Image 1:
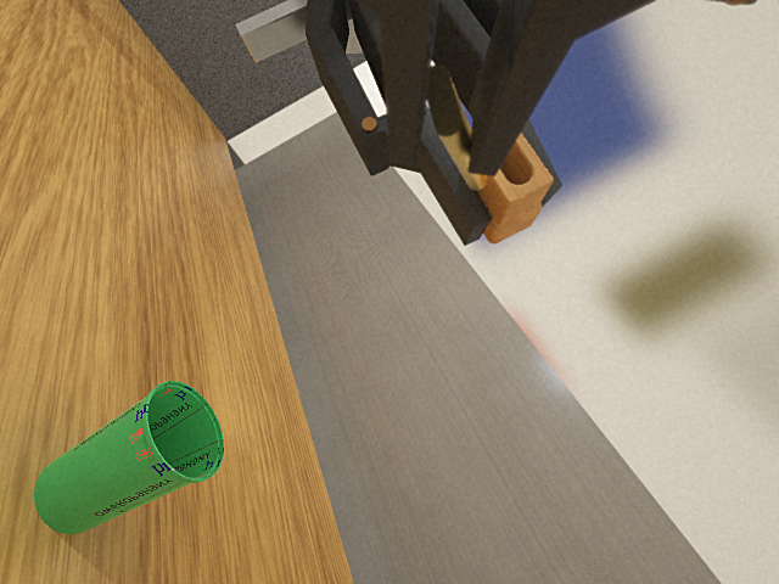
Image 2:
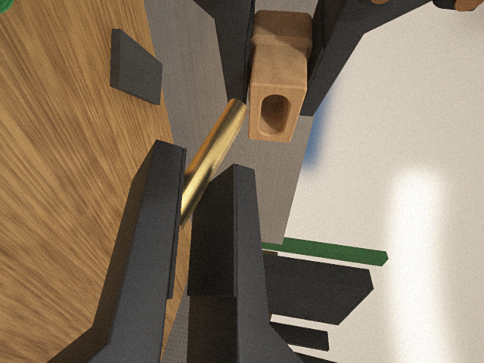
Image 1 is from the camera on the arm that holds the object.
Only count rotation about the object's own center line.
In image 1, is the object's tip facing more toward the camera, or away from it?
Away
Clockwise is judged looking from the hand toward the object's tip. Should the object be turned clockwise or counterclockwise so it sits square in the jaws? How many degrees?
23° clockwise
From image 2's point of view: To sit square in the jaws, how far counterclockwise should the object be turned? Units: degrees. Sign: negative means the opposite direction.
-23
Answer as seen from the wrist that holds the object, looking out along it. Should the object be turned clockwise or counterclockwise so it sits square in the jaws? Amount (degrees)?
23° clockwise
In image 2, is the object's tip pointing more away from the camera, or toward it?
Away
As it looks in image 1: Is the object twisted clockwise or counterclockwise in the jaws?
Counterclockwise
